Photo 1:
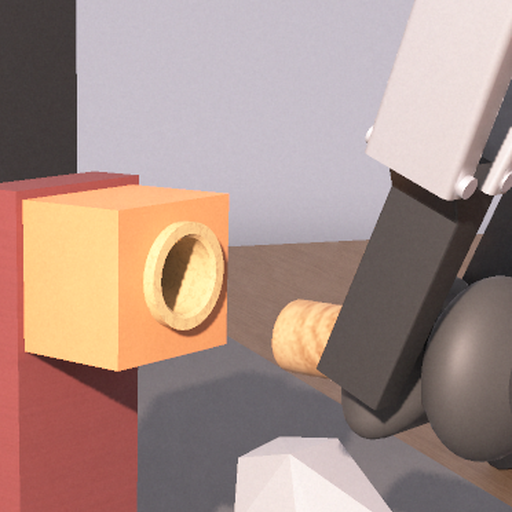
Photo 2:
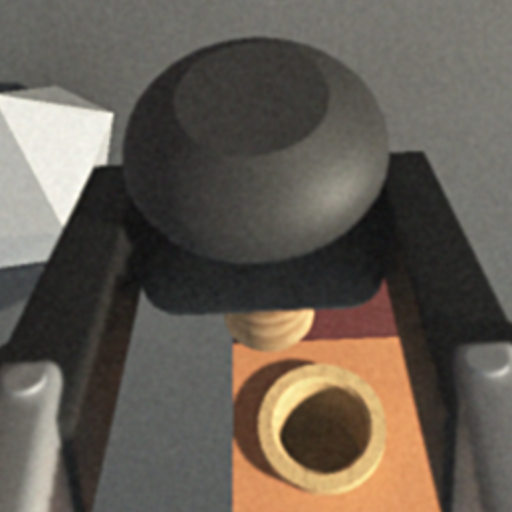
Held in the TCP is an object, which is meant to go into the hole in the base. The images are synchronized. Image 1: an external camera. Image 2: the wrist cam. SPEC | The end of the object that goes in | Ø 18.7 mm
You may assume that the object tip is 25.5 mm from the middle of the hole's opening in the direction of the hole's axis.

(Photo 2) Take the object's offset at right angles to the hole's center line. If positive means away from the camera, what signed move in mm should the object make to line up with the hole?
-13.4 mm
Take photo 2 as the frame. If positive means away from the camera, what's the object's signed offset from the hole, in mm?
+13.4 mm
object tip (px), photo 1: (293, 335)
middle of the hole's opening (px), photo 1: (189, 276)
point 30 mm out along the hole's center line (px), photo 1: (284, 290)
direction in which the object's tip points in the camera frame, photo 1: [-0.67, -0.16, 0.73]
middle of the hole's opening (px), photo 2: (322, 423)
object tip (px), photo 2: (268, 312)
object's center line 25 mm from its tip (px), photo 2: (263, 245)
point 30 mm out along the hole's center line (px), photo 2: (323, 361)
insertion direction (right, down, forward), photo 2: [0.04, 0.67, 0.74]
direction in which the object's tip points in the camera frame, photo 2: [0.04, 0.67, 0.74]
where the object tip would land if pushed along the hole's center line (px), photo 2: (273, 367)
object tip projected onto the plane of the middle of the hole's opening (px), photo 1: (213, 321)
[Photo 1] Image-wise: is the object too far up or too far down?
Too far down
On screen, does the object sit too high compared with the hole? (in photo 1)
No
